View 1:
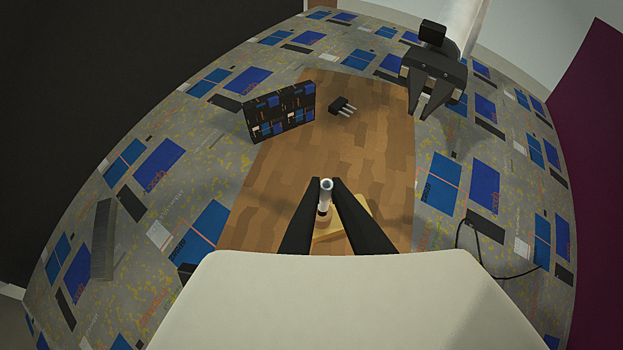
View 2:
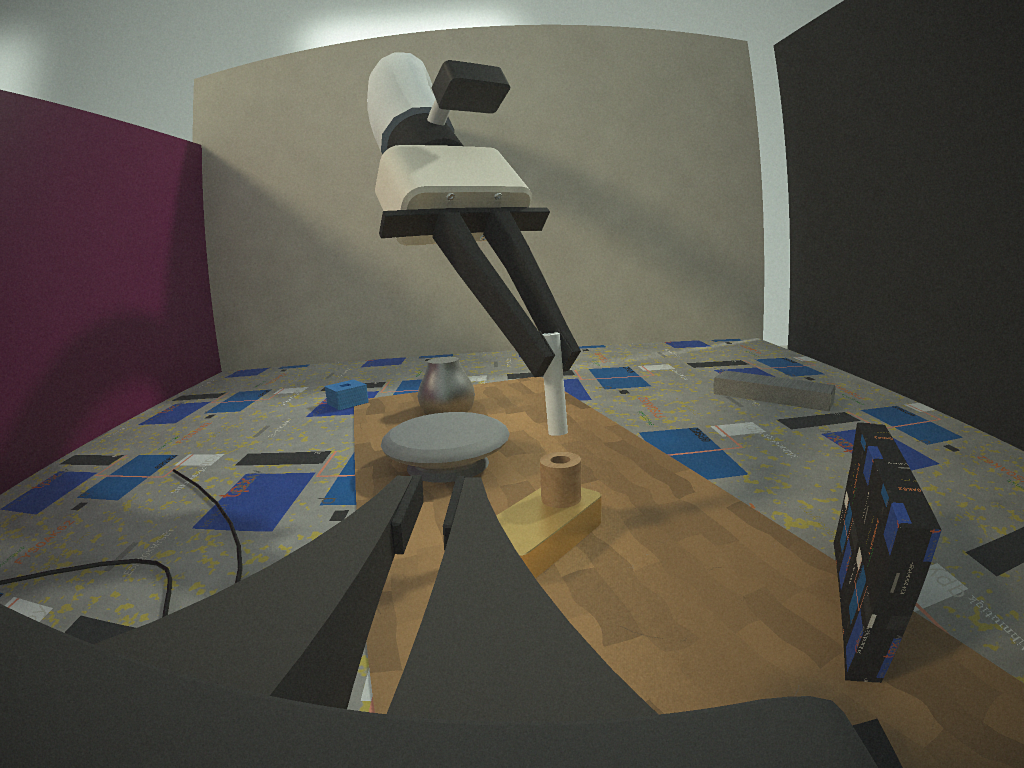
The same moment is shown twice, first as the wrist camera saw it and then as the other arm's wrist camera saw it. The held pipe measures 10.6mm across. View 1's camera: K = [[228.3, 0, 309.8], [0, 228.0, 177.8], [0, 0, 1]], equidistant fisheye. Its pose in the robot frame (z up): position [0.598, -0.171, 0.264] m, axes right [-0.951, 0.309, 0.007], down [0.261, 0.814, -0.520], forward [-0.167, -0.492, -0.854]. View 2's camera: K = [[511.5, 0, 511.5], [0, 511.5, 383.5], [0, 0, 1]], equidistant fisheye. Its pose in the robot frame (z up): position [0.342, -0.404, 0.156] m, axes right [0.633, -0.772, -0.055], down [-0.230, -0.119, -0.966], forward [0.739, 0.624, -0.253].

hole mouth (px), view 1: (322, 211)
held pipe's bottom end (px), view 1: (323, 207)
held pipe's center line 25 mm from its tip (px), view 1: (324, 197)
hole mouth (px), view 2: (560, 459)
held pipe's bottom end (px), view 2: (558, 432)
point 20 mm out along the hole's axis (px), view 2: (559, 425)
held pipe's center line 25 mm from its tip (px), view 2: (554, 387)
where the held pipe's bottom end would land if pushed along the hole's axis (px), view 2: (558, 458)
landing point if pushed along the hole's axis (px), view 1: (322, 213)
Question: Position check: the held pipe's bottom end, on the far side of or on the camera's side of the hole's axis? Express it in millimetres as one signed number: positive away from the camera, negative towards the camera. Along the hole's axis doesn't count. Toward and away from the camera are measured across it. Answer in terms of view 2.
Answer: 1.2
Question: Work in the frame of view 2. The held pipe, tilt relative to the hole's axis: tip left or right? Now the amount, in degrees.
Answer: 3° right
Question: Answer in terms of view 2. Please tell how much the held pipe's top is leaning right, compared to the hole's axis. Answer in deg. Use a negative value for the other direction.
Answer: -3
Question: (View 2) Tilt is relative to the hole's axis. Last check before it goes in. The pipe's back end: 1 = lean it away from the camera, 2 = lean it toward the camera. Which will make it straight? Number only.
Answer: 2
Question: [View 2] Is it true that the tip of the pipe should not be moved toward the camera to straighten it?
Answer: Yes
